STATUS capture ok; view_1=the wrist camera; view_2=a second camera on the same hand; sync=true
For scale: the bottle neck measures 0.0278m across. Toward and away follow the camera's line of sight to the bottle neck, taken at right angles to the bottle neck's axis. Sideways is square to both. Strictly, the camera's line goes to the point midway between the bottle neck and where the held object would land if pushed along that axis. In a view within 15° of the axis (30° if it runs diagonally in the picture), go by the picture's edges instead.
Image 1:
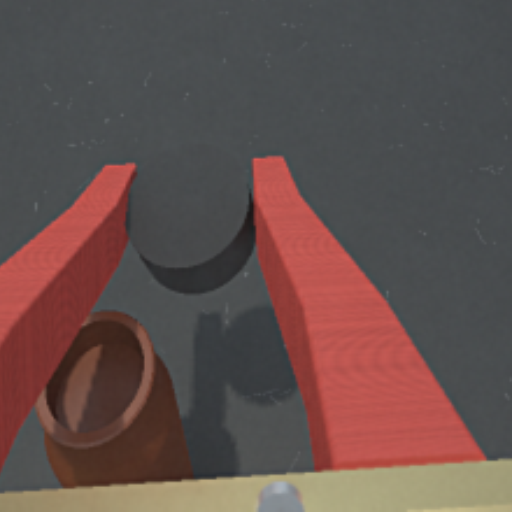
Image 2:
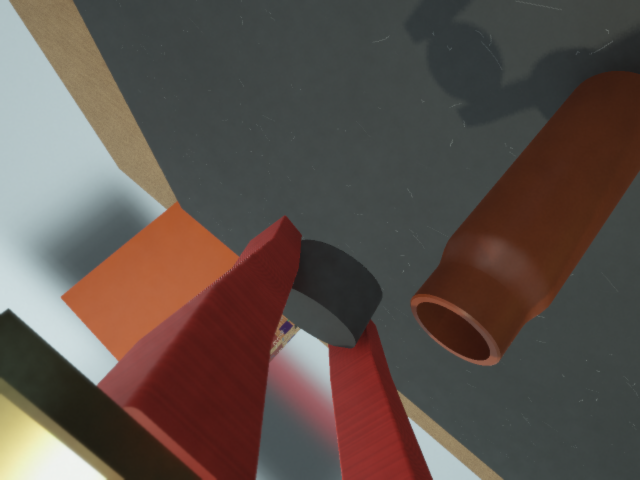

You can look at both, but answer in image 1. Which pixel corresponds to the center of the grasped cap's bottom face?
[199, 229]

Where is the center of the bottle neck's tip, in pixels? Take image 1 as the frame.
[95, 372]

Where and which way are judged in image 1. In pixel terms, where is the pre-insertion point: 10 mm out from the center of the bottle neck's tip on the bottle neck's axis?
[87, 353]

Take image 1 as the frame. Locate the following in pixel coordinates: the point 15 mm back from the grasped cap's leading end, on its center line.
[188, 204]

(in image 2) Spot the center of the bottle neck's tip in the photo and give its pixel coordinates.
[451, 331]

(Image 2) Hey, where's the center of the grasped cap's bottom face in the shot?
[337, 273]

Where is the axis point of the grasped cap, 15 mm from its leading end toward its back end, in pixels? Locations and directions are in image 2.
[312, 310]

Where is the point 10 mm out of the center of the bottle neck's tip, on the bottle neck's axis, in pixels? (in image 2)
[430, 358]

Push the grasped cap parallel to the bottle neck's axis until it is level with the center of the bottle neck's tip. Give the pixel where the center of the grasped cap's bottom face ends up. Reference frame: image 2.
[342, 267]

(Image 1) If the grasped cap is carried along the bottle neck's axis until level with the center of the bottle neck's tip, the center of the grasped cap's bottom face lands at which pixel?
[200, 235]

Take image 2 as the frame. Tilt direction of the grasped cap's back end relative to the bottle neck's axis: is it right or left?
Right

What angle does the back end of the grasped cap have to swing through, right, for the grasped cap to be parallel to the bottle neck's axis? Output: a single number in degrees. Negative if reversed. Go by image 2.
-10

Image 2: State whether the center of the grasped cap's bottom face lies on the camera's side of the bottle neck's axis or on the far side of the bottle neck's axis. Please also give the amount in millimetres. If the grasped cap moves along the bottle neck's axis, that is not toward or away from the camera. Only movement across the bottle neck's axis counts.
Far side, 16.3 mm

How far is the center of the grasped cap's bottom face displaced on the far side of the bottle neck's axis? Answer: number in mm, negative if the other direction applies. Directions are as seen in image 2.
16.3

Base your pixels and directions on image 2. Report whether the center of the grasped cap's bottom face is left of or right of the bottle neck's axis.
Left

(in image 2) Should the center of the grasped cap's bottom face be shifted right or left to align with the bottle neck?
Right

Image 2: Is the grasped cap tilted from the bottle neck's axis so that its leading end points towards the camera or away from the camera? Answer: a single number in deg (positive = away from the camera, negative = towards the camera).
3
